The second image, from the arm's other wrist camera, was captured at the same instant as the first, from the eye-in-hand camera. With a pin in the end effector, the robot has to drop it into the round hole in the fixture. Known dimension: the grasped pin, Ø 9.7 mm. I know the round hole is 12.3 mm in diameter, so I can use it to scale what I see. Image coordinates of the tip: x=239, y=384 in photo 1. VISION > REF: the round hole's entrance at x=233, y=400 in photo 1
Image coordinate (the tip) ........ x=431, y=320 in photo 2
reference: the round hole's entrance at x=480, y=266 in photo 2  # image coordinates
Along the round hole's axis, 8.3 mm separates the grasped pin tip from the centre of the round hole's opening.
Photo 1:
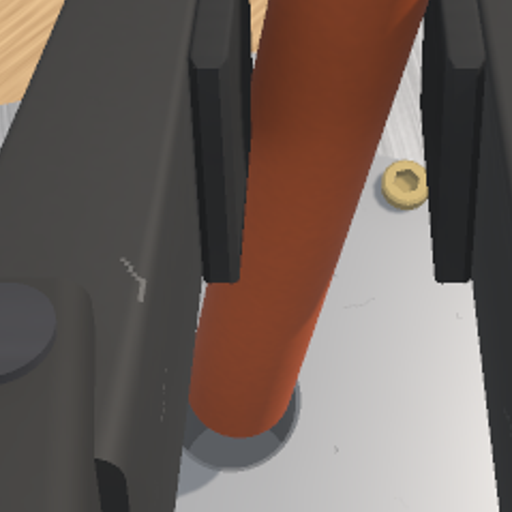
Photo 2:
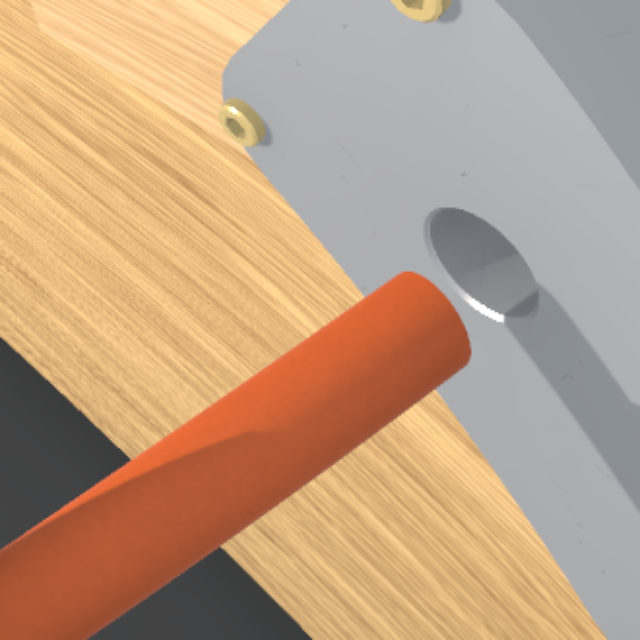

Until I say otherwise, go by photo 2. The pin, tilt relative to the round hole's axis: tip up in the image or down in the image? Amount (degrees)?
down, 9°
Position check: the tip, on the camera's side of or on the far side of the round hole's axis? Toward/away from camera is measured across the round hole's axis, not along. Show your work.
Photo 2: tip at x=431, y=320, round hole at x=480, y=266
Photo 1: tip at x=239, y=384, round hole at x=233, y=400
Let g be the gap along the axis, d the offset away from photo 2's camera, and s the offset downward in photo 2
s ≈ 0.1 mm
In photo 2 it looks 6.3 mm out along the axis: 0.85 g + 0.52 d = 6.3
In photo 1 it looks 1.3 mm out along the axis: 0.32 g + 0.84 d - 0.43 s = 1.3
Solving: g = 8.4 mm, d = -1.6 mm
Answer: camera's side
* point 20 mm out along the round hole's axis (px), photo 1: x=230, y=321
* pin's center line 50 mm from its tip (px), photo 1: x=331, y=55
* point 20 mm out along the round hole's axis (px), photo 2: x=340, y=413
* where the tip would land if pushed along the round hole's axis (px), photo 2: x=487, y=261
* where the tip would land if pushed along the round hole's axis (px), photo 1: x=240, y=414
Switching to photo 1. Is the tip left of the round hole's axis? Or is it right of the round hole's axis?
right
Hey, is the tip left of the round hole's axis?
no
